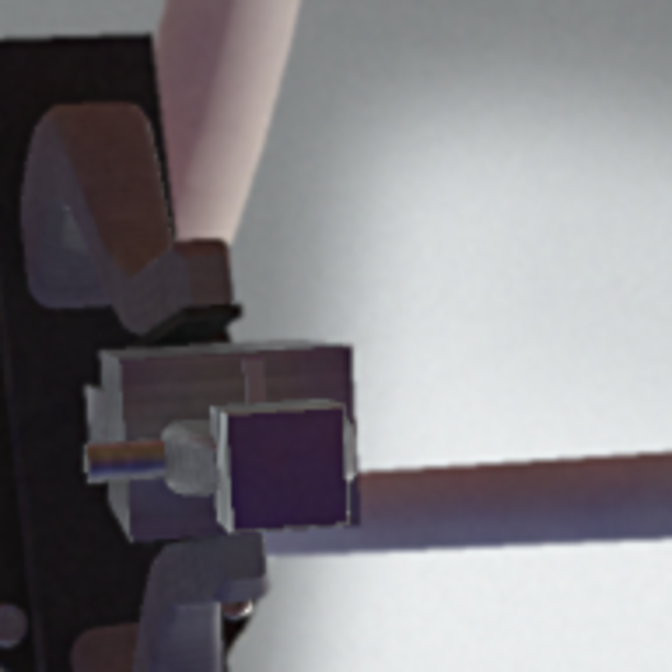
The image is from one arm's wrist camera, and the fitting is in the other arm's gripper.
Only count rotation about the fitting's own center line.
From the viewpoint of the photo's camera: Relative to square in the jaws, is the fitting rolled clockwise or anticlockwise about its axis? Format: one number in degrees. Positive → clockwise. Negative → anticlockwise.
3
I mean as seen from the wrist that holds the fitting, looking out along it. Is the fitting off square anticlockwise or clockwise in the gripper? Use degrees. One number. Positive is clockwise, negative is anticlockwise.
-3
